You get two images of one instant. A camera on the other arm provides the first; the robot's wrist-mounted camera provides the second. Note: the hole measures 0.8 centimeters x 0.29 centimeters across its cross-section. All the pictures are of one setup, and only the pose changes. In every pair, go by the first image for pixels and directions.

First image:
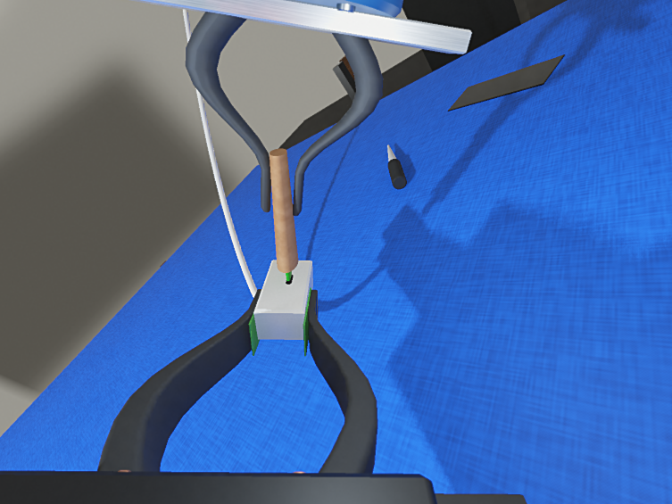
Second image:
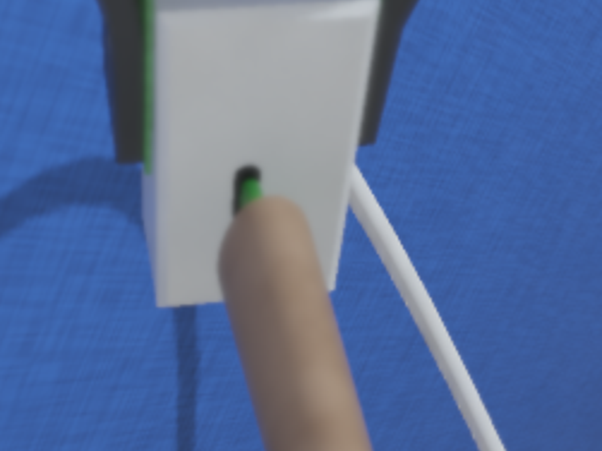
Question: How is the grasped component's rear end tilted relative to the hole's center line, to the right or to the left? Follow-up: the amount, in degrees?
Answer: Left, 0.2 deg
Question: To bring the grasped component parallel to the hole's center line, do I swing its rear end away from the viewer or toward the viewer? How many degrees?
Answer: Toward, 0.4 deg
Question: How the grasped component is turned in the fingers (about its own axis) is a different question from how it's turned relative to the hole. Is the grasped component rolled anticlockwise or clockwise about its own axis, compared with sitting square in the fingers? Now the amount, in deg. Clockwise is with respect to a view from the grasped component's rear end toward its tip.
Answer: Clockwise, 0.1 deg
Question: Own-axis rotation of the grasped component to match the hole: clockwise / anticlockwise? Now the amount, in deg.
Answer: 0.0 deg
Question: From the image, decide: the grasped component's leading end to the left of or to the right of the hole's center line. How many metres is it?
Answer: 0.000 m
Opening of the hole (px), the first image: (289, 279)
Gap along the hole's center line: 0.001 m

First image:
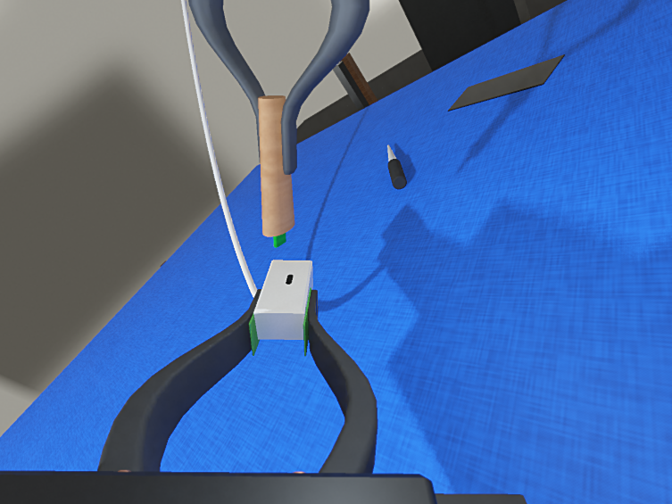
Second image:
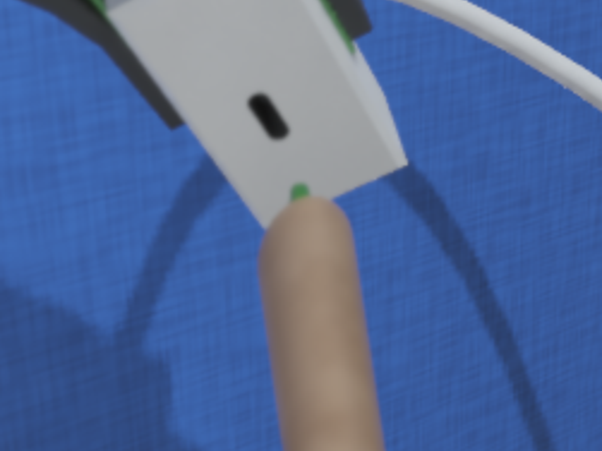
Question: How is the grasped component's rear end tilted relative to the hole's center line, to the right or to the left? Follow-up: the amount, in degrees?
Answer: Right, 2.0 deg
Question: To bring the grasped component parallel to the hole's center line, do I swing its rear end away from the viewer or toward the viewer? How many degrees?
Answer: Away, 1.6 deg
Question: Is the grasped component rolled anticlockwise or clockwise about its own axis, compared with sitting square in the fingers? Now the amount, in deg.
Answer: 0.0 deg
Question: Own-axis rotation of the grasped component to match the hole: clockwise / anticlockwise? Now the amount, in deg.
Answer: Anticlockwise, 30.5 deg
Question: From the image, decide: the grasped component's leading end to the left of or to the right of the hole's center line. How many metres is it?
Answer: Left, 0.003 m
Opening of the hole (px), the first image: (289, 279)
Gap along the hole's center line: 0.020 m

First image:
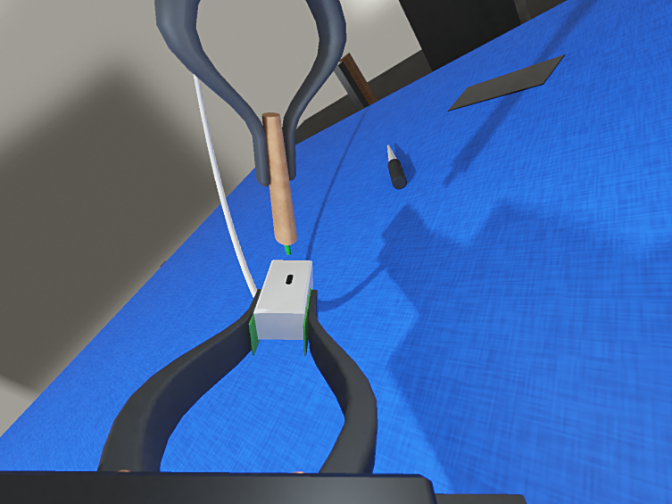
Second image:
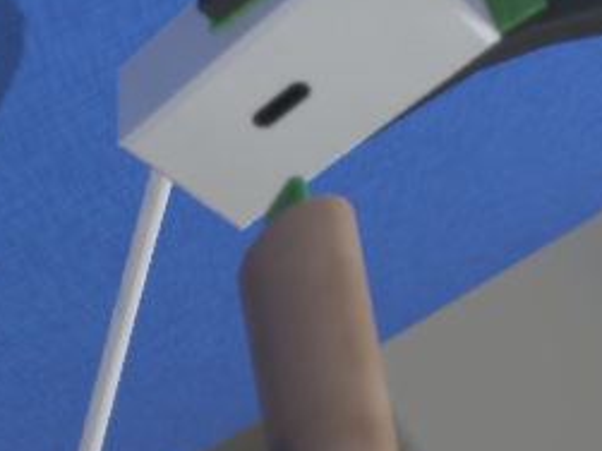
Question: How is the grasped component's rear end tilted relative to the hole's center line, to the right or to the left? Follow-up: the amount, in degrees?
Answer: Left, 2.1 deg
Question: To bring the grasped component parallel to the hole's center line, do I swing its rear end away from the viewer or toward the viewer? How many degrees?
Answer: Toward, 0.4 deg
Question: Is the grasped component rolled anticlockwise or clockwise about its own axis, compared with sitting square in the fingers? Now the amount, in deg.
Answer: Clockwise, 23.7 deg
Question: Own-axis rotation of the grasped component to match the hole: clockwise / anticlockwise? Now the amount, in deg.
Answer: Clockwise, 19.6 deg
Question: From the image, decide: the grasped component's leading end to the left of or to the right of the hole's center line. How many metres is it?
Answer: 0.000 m
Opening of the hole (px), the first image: (289, 279)
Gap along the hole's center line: 0.014 m

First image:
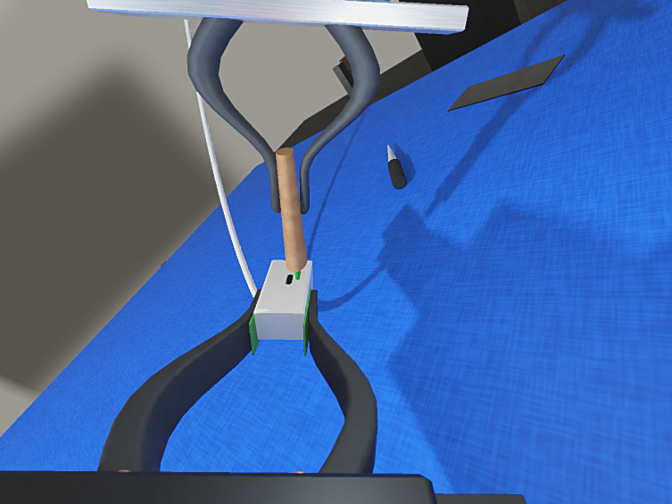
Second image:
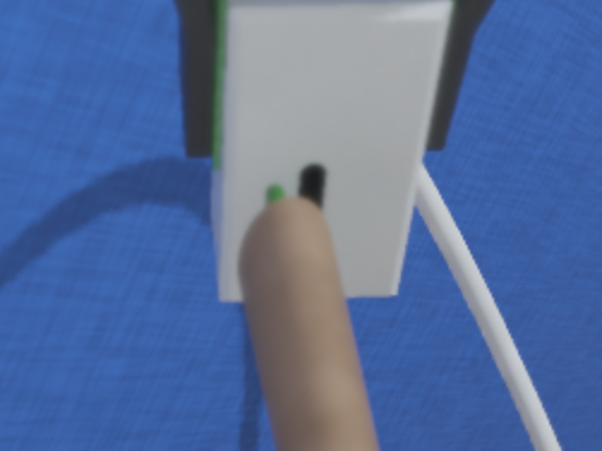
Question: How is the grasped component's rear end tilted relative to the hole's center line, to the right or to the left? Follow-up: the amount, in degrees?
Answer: Left, 2.1 deg
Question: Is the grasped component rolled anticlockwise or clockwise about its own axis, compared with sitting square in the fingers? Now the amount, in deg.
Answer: Anticlockwise, 1.0 deg
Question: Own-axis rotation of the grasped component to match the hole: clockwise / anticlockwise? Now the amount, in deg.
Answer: Clockwise, 0.3 deg
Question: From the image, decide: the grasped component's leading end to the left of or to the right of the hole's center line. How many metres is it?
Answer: Right, 0.004 m
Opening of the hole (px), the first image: (289, 279)
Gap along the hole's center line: 0.002 m

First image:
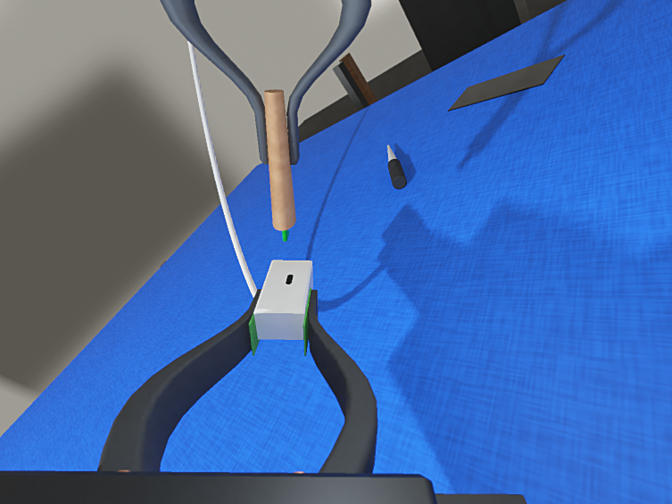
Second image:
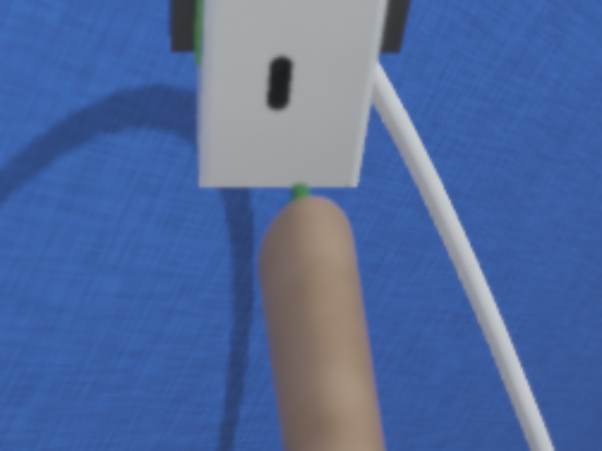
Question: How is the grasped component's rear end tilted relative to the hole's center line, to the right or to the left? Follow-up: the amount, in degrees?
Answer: 0.0 deg
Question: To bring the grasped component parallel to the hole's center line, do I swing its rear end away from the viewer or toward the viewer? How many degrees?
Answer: 0.0 deg
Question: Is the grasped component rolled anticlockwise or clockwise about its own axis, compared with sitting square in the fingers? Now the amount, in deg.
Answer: 0.0 deg
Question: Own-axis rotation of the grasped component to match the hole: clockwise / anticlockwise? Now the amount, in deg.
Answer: 0.0 deg
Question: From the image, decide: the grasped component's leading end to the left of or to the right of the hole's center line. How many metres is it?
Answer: 0.000 m
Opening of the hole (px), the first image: (289, 279)
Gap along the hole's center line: 0.022 m
